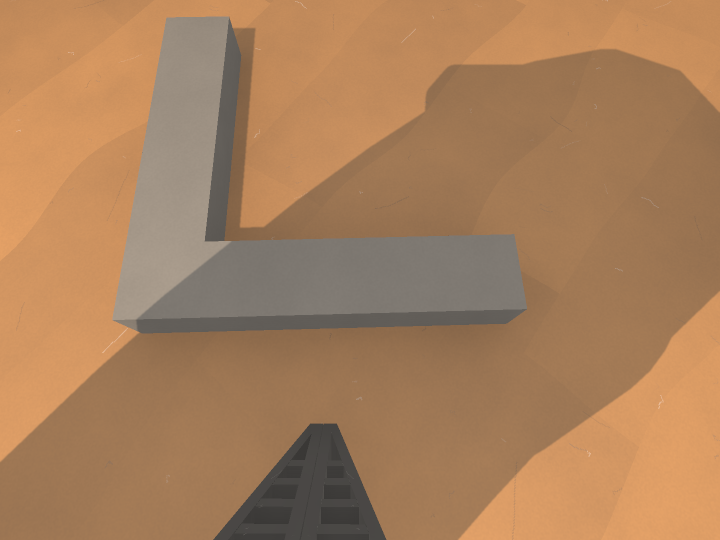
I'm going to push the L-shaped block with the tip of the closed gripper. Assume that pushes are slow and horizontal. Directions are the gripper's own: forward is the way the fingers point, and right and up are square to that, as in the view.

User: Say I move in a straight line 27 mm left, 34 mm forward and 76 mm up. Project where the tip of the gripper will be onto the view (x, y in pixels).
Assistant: [255, 195]

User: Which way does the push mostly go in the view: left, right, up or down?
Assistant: up

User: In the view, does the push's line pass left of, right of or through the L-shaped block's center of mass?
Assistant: Through it

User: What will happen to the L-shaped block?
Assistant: It slides along with almost no turn.

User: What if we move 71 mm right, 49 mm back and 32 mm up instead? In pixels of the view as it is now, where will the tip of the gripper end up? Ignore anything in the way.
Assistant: [707, 401]

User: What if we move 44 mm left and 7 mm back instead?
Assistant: [159, 456]

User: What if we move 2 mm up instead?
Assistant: [323, 436]
